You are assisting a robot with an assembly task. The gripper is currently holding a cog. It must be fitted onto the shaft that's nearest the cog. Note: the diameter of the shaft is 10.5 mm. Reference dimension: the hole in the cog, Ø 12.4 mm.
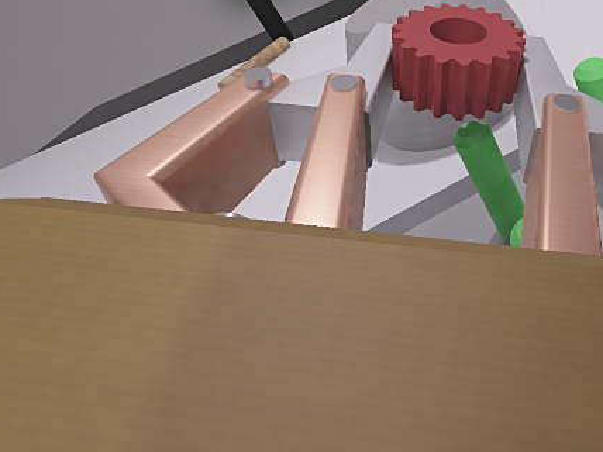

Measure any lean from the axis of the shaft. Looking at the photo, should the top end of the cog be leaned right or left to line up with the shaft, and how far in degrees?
Left, 24.5°

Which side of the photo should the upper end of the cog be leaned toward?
The left.

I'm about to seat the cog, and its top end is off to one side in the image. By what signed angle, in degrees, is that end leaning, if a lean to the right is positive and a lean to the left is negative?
24.5°

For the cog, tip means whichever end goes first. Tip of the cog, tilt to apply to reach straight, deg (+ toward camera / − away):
10.0°

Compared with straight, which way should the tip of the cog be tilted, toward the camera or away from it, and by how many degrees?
Toward the camera, 10.0°

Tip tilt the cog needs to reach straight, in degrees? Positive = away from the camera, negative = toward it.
-10.0°

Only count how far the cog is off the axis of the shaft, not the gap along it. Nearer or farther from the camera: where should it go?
farther

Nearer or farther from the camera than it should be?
nearer

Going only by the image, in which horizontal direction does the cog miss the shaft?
Rightward

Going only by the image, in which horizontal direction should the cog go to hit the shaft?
Leftward
